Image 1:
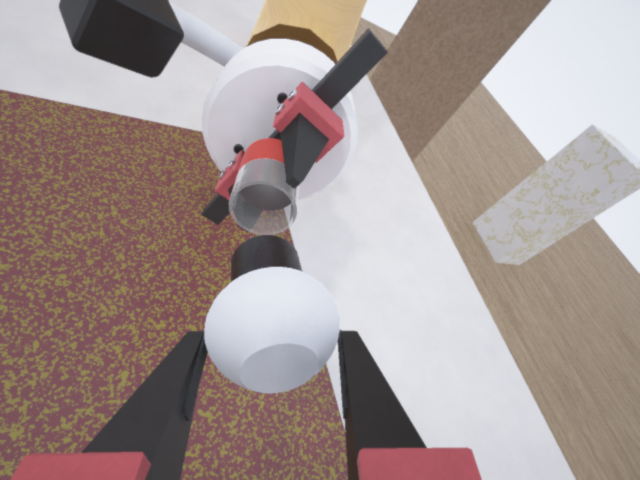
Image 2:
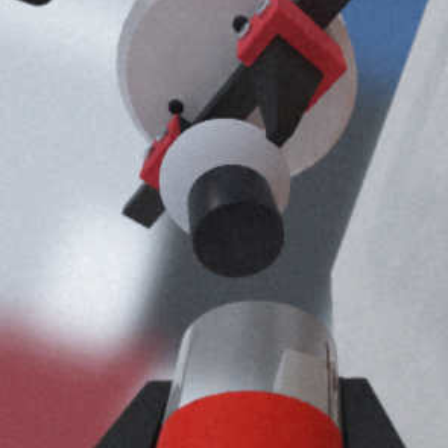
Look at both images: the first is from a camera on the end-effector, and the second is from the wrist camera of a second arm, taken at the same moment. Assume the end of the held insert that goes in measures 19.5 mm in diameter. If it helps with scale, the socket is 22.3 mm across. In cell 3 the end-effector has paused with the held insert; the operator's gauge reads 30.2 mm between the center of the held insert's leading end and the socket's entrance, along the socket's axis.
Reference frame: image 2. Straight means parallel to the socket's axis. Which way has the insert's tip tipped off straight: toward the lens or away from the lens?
Toward the lens, by 6°.
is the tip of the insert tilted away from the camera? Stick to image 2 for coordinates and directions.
no
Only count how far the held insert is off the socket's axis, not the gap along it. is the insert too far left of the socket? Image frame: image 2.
yes
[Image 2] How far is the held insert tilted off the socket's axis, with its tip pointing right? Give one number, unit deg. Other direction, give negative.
12
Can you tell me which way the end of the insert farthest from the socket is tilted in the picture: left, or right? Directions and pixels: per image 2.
Left
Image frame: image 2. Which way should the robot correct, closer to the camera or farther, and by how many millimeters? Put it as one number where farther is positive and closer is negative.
-1.4 mm
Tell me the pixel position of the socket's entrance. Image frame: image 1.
x=263, y=209
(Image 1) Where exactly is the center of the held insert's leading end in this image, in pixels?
x=265, y=261
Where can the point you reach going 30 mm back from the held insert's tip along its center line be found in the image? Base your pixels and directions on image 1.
x=276, y=343
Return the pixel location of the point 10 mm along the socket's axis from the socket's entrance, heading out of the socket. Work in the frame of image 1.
x=259, y=227
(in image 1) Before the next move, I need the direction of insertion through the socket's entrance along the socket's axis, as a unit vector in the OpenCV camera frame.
[0.00, -0.67, 0.74]
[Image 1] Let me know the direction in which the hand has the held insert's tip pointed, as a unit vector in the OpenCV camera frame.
[-0.21, -0.57, 0.80]
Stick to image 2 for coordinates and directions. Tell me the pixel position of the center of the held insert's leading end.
x=239, y=241
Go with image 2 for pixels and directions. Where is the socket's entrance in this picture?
x=260, y=356
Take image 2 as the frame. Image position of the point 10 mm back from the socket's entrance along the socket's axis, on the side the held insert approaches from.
x=264, y=311
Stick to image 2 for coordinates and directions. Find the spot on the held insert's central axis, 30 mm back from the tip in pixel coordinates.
x=224, y=175
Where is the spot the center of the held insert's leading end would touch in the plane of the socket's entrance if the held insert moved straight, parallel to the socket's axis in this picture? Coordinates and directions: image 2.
x=221, y=358
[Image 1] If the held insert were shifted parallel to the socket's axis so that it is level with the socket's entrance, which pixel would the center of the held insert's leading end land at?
x=274, y=200
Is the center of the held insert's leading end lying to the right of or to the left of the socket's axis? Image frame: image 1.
Right
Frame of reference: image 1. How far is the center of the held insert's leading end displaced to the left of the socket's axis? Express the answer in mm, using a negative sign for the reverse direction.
-3.5
